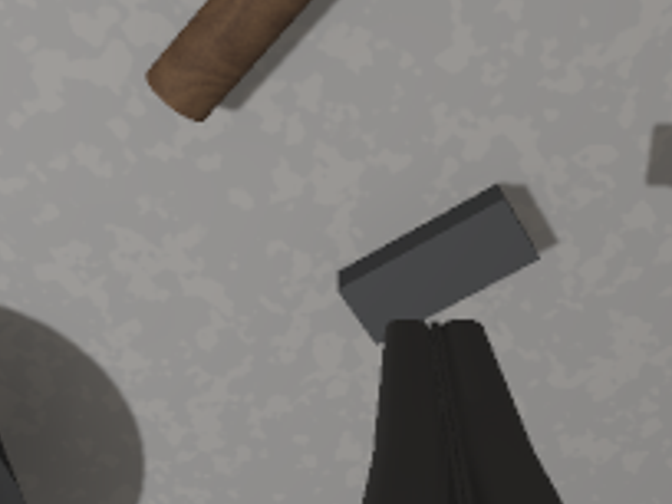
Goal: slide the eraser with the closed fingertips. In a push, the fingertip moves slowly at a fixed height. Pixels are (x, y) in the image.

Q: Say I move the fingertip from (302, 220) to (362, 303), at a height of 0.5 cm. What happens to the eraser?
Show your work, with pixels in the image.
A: In the image, it goes mostly down.
The center of mass is at (435, 265).
The push's line passes left of the center of mass.
Pushing down, left of the center of mass, turns it counterclockwise.
Answer: It slides, and turns counterclockwise by about 30° (seen from above).
